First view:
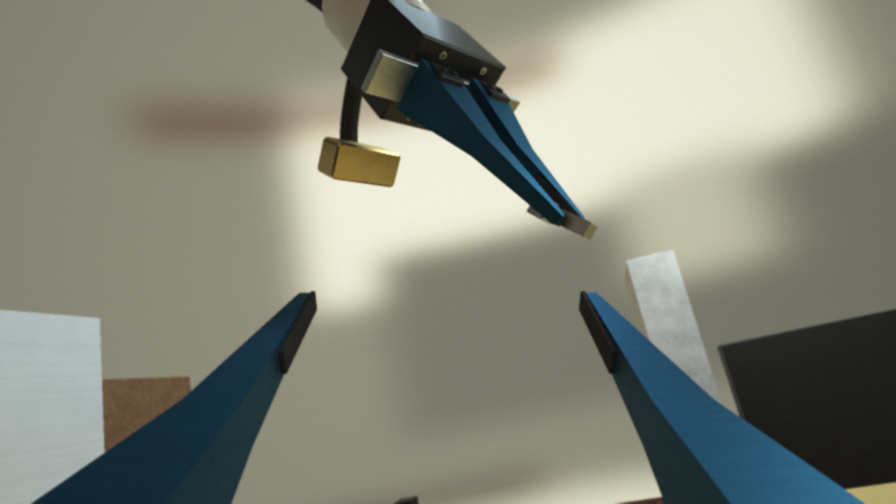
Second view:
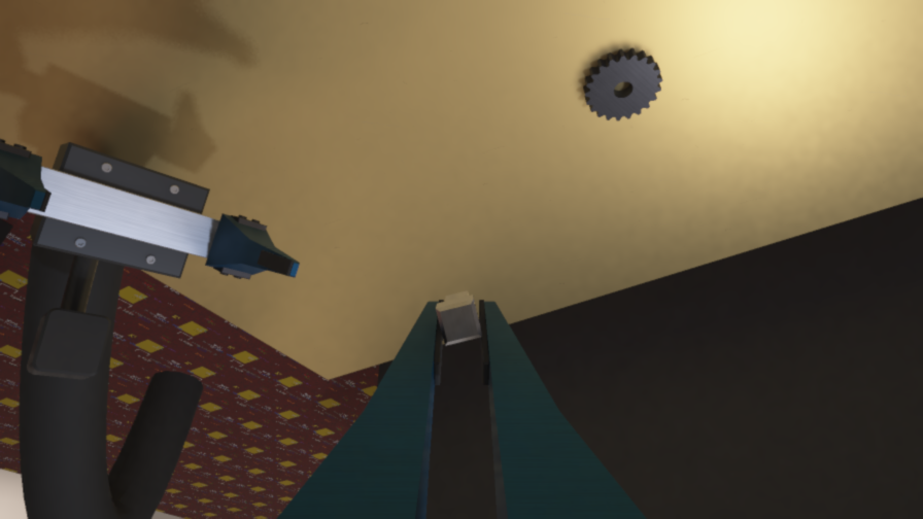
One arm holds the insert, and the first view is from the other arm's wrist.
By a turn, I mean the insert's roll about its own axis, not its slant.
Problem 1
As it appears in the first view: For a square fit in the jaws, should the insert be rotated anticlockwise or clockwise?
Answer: Anticlockwise
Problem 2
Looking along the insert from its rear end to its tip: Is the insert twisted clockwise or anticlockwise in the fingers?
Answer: Anticlockwise
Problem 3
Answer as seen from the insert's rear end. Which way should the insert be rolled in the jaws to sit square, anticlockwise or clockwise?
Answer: Clockwise
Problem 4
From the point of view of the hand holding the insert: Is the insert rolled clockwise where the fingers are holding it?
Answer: No
